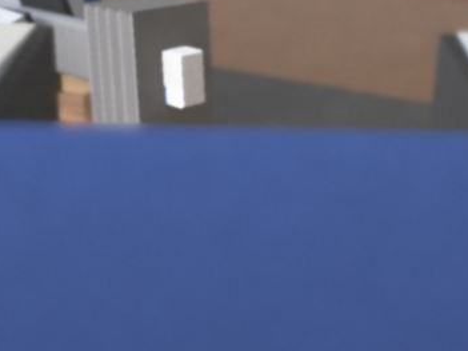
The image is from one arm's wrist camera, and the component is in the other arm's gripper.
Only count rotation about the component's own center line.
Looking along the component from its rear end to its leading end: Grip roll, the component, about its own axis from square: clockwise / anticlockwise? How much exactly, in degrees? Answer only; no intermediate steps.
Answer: anticlockwise, 19°

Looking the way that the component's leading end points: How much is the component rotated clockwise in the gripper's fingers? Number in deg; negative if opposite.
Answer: -19

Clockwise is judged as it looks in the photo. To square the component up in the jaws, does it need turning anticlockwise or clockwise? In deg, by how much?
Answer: anticlockwise, 19°

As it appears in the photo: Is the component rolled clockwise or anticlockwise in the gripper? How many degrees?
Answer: clockwise, 19°
